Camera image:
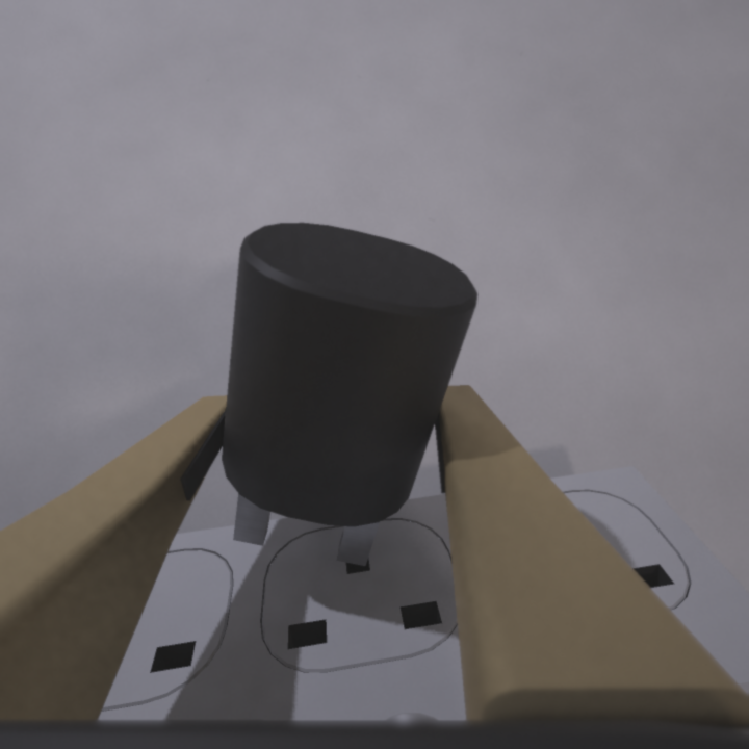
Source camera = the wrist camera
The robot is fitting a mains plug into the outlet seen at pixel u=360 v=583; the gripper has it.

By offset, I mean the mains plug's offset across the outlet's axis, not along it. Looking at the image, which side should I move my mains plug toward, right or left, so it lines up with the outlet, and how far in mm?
Right, 8 mm
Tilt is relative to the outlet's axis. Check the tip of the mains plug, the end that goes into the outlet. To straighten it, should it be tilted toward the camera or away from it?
Toward the camera
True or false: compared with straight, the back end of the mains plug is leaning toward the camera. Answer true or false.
true
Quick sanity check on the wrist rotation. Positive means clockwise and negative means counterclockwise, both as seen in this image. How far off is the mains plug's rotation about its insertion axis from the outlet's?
10.3°
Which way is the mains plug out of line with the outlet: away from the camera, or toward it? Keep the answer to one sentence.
It is out of line away from the camera.
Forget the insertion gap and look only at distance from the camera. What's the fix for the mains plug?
Move it toward the camera.
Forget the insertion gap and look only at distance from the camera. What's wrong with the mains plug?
Too far from the camera.
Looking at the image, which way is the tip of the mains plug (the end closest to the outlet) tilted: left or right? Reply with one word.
left
